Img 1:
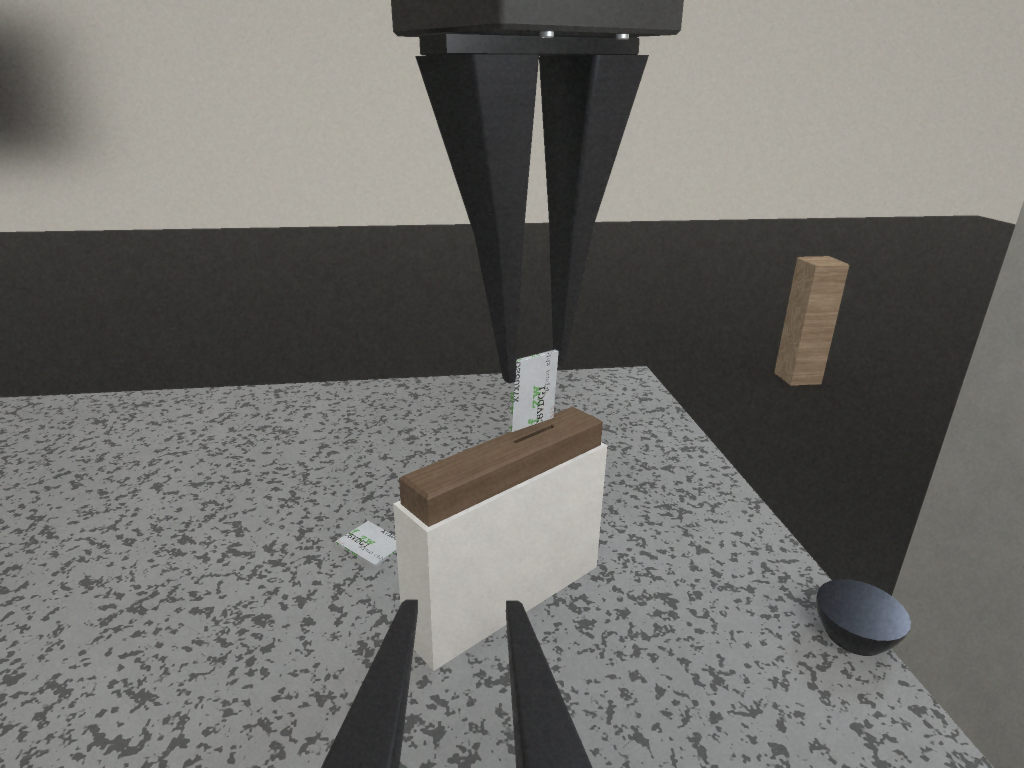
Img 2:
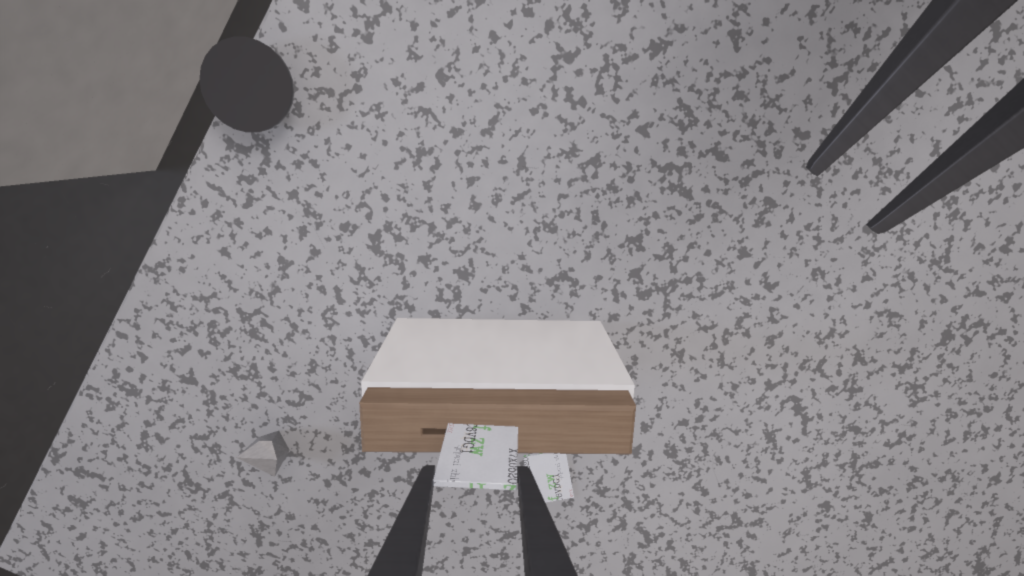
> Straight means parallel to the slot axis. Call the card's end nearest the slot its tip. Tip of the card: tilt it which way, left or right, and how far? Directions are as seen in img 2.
2.4° to the left

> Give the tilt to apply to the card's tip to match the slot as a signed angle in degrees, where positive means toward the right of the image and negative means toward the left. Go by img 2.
-2.4°

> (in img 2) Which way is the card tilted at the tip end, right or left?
Right

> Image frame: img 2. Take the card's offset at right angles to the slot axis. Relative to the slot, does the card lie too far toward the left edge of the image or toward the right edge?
It lies too far toward the right edge.

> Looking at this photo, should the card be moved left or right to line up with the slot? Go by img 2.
It should be moved left.

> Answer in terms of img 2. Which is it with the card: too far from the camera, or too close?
Too close to the camera, 10.2 mm.

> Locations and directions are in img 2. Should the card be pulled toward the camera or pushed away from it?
pushed
